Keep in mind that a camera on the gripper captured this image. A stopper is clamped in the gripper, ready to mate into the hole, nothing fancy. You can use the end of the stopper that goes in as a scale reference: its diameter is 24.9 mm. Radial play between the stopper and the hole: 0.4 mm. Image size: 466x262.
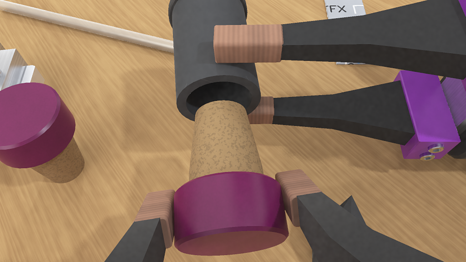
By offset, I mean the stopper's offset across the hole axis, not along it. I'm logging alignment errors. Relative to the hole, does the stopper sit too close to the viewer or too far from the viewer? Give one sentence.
It sits too close to the viewer.

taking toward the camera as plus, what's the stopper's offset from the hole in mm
+2.5 mm

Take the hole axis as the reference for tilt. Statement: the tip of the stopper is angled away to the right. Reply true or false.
true

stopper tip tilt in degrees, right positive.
2
